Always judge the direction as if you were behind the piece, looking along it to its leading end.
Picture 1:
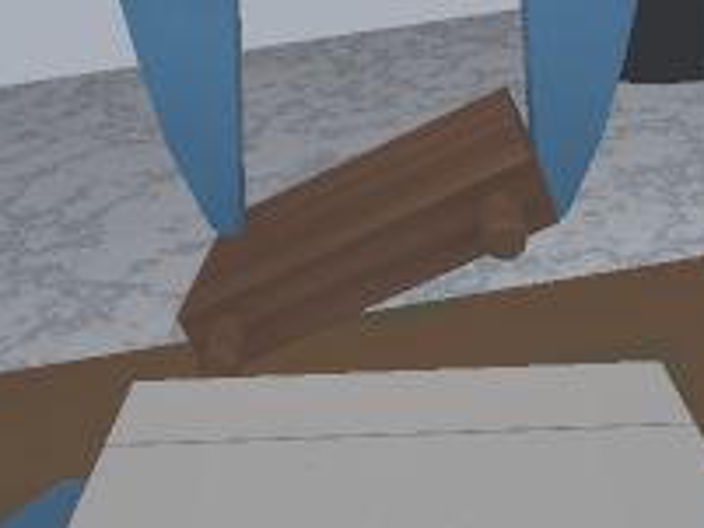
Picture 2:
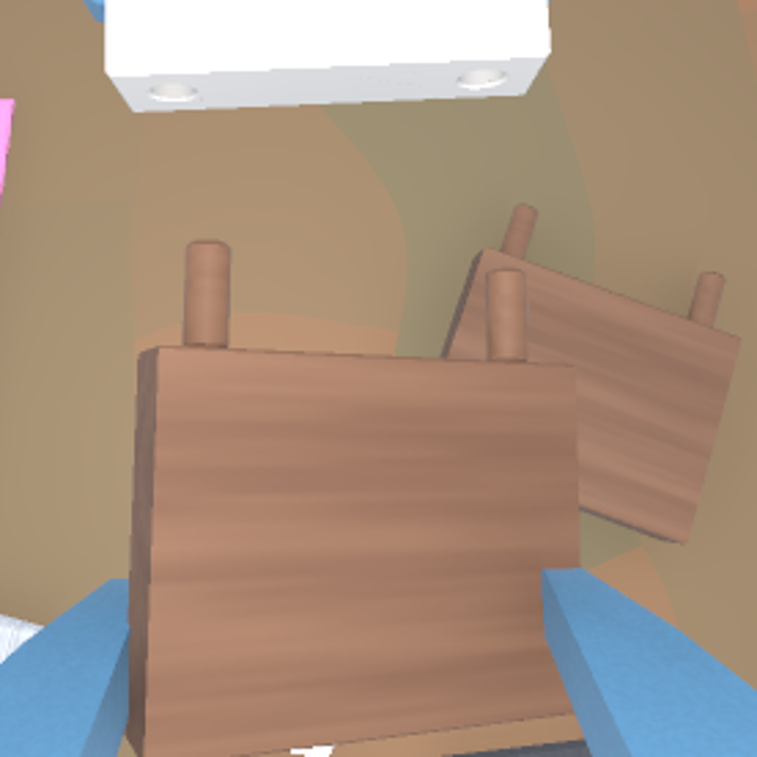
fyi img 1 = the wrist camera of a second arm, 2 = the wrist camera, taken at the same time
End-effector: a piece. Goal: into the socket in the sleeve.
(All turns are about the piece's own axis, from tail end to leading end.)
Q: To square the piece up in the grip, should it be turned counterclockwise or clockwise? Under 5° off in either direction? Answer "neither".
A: Counterclockwise
